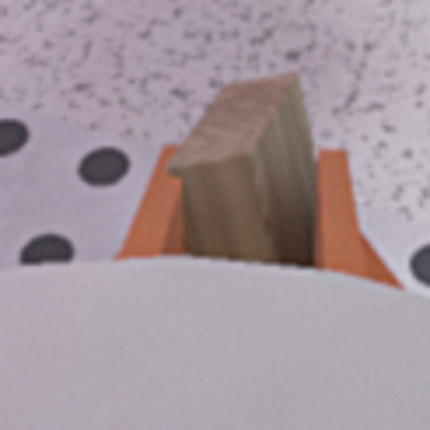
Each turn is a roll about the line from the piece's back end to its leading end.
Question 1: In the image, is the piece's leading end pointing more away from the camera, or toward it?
away
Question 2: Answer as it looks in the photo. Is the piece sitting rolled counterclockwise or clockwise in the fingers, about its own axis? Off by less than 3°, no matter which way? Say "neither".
counterclockwise
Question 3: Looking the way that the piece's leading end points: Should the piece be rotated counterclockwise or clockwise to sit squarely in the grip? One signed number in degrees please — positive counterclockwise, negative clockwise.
-13
